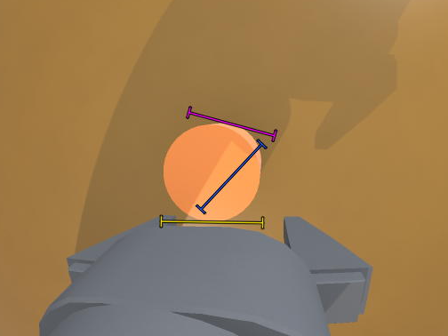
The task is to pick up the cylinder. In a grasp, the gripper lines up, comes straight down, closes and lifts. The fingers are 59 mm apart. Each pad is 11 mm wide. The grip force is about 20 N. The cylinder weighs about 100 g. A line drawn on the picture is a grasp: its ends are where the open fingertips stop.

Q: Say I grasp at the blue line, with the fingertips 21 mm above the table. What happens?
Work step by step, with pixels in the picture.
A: Open fingertips: [200, 209] and [261, 144]
Way in: clear.
The fingers overlap it by 27 mm from their tips.
Width at the pads: 53 mm
Once gripped, the pads press on it about 10° from head-on.
Weight: about 100 g
Center of mass: [217, 167], 10 mm horizontally from the middle of where it's gripped
The pads can hold that.
Answer: It's held firmly, and lifts cleanly.
